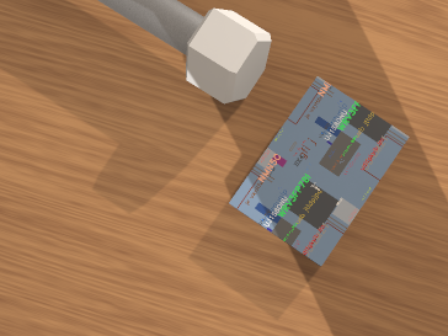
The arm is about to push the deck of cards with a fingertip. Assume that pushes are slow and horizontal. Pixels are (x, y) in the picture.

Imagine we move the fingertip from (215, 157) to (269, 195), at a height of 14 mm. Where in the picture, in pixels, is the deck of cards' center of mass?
(319, 173)

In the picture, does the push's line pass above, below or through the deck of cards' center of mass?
Below it

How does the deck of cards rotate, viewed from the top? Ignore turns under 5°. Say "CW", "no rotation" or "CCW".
CCW
